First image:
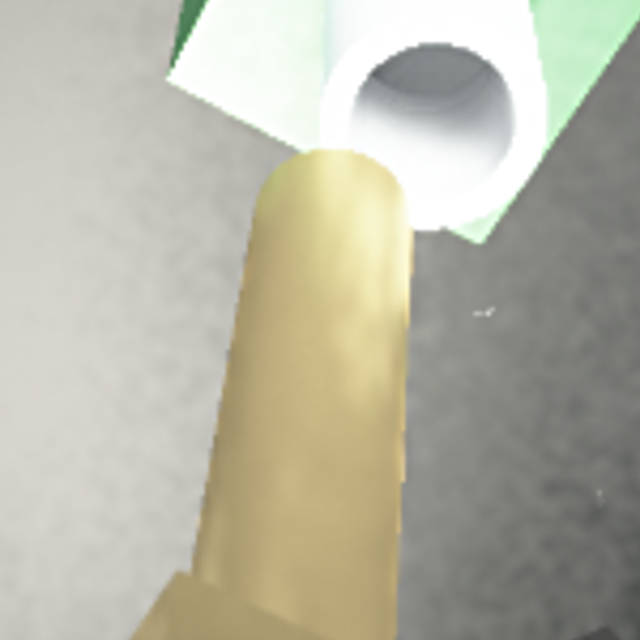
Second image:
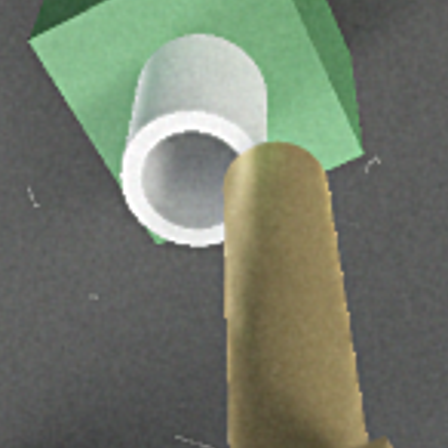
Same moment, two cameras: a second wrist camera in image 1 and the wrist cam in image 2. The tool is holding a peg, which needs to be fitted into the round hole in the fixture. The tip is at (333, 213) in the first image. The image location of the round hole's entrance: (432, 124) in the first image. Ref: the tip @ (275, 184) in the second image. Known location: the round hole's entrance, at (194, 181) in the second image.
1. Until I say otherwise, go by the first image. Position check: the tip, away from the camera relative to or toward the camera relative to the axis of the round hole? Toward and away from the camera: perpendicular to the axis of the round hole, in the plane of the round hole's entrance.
Away
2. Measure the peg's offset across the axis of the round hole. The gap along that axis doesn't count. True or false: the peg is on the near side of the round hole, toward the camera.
False
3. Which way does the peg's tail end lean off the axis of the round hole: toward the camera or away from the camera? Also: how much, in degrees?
0.4° away
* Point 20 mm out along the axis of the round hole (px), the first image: (442, 268)
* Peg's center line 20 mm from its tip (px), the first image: (317, 367)
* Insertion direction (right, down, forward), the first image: [0.05, -0.68, 0.74]
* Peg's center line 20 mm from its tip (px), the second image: (284, 289)
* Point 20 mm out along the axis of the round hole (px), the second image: (185, 281)
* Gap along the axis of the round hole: 2 mm
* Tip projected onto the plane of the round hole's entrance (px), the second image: (275, 175)
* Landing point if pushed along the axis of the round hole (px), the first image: (334, 199)
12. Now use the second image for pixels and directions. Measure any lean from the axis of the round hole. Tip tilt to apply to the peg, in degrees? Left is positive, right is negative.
-2.3°
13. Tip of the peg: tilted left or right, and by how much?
Left by 2.3°
